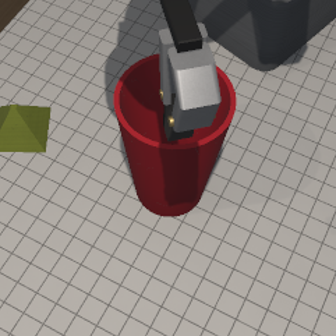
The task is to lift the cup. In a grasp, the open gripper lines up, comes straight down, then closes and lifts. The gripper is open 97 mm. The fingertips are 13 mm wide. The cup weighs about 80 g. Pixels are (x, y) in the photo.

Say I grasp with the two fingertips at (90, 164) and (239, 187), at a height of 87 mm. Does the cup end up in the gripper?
No.
